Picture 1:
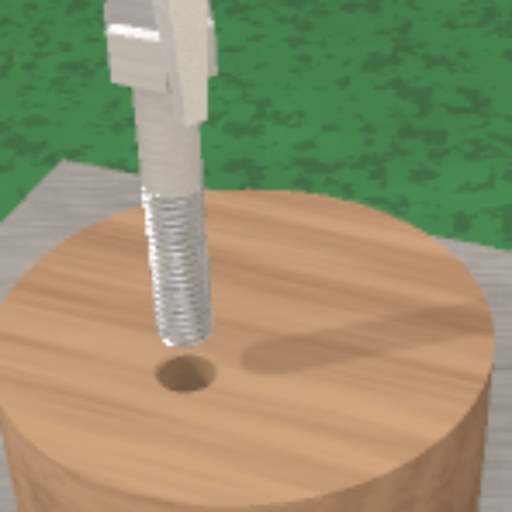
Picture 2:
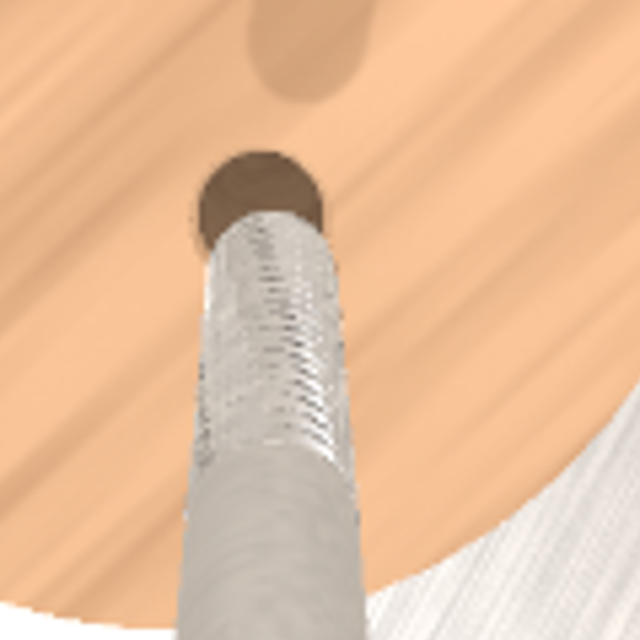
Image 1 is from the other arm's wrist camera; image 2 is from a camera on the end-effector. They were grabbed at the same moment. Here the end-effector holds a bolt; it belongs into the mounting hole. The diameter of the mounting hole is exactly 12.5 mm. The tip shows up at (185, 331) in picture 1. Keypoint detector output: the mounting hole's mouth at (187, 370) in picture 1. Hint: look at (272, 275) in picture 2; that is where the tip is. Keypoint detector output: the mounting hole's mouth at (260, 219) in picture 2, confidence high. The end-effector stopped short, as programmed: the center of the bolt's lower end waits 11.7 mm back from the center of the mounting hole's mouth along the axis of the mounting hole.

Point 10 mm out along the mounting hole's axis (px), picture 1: (183, 334)
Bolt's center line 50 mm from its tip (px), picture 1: (167, 121)
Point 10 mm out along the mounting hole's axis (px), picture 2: (259, 265)
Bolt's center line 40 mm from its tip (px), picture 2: (271, 562)
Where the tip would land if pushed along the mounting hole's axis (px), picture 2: (272, 219)
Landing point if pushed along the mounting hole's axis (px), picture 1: (188, 373)
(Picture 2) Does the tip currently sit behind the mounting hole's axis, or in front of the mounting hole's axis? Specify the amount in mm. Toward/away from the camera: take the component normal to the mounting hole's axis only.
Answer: 0.0 mm
